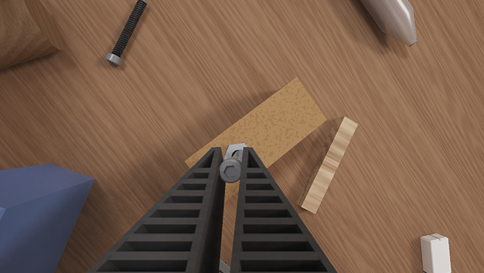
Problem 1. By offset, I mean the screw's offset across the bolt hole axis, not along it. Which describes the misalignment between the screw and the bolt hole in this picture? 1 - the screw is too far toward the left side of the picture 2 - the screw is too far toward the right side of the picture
2
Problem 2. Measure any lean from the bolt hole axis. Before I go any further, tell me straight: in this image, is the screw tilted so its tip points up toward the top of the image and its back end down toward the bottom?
Yes
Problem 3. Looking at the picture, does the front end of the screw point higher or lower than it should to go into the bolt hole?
higher
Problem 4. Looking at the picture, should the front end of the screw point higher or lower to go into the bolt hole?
lower
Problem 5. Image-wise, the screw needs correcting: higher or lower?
Lower
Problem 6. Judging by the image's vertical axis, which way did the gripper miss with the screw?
Up
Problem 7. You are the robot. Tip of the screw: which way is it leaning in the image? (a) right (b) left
a
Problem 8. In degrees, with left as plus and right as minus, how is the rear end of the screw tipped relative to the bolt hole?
+13°
